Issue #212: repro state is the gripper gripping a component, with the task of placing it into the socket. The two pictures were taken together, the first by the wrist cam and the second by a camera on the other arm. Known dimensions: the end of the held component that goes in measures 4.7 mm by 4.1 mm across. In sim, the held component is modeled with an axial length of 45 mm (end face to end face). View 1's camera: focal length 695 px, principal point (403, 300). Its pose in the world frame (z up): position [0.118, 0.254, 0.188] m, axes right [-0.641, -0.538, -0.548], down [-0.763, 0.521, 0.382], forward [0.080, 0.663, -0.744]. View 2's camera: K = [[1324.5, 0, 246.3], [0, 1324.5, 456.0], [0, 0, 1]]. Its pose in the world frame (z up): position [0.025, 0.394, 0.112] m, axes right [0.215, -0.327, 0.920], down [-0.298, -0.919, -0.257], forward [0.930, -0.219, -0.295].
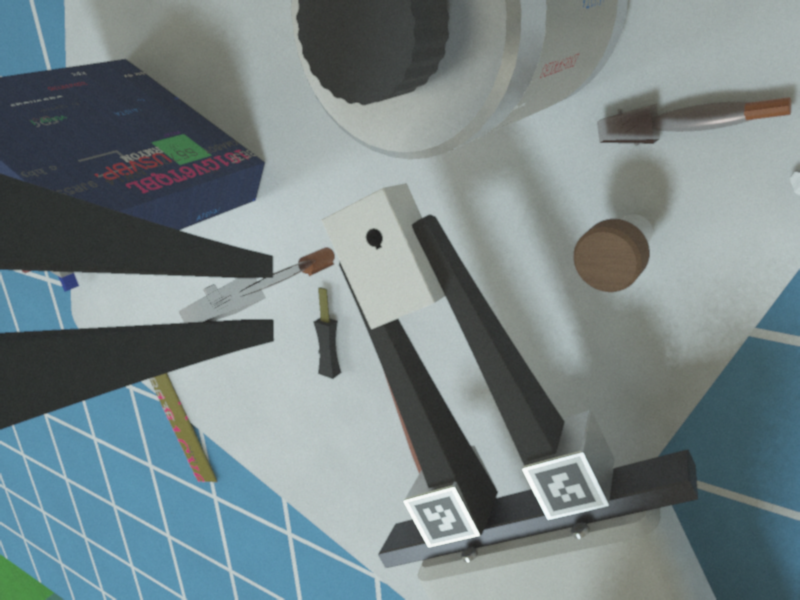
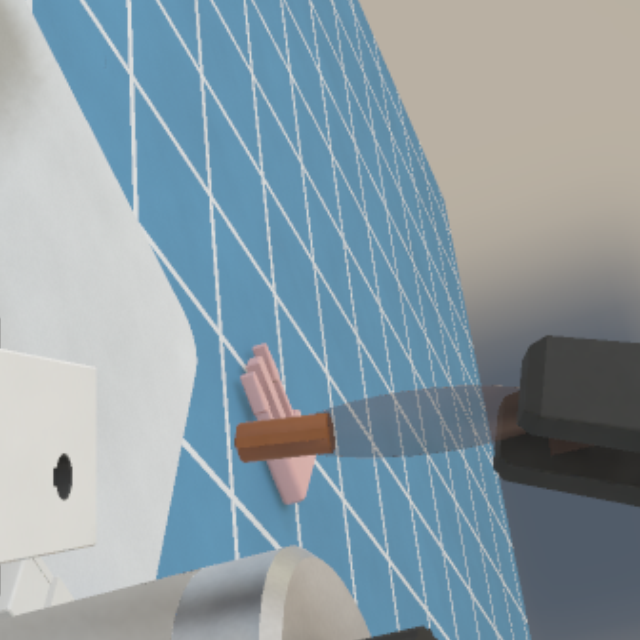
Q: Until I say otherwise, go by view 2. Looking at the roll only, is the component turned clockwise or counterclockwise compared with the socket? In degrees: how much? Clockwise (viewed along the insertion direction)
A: Counterclockwise, 1 degree
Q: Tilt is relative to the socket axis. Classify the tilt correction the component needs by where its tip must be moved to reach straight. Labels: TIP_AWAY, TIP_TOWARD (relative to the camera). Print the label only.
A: TIP_TOWARD
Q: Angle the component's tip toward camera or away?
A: toward
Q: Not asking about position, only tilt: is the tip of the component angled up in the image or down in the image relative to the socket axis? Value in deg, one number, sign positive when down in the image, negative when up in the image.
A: 6
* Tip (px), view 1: (328, 255)
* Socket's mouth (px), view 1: (374, 237)
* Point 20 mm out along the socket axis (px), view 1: (337, 250)
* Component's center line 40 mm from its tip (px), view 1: (210, 307)
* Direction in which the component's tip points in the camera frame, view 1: [0.46, -0.30, 0.84]
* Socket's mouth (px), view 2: (64, 476)
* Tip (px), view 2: (241, 443)
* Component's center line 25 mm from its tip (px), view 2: (489, 414)
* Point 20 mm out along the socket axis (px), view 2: (250, 477)
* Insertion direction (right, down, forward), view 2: [-0.97, 0.00, 0.22]
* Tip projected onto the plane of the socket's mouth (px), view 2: (64, 443)
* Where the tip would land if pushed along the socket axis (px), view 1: (363, 242)
